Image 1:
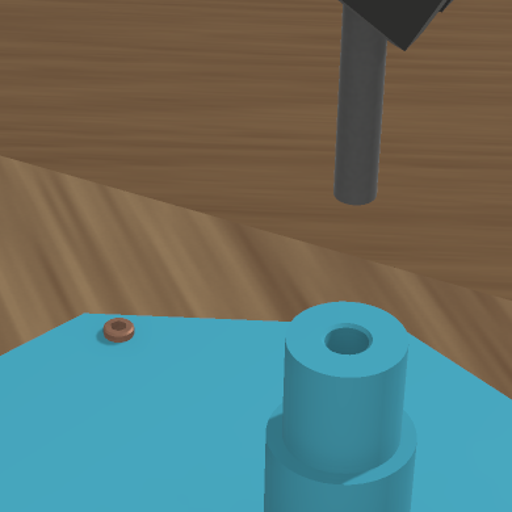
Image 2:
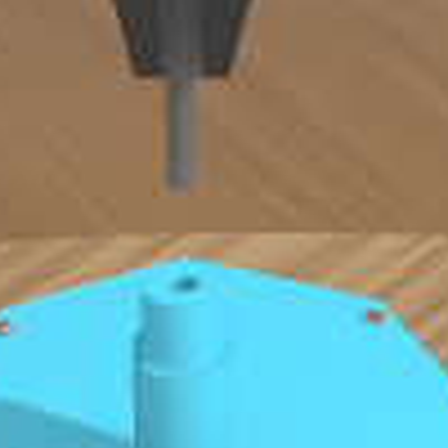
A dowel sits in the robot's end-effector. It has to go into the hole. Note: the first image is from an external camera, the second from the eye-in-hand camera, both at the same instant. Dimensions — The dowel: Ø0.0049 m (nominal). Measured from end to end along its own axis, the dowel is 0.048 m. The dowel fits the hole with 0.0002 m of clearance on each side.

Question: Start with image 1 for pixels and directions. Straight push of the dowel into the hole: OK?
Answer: Yes. It's lined up and straight, so slide it straight in.
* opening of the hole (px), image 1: (346, 338)
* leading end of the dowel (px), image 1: (355, 193)
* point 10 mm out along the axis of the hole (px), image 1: (351, 270)
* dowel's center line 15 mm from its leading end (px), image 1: (362, 75)
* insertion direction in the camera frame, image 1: [-0.02, 0.75, 0.66]
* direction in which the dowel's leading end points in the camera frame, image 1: [-0.02, 0.75, 0.66]
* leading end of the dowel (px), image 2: (181, 183)
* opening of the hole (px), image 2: (182, 282)
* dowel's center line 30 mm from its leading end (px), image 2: (181, 20)
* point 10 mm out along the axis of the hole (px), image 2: (182, 235)
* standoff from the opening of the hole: 20.6 mm
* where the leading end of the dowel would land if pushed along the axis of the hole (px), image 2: (181, 282)
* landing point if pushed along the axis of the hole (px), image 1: (346, 338)
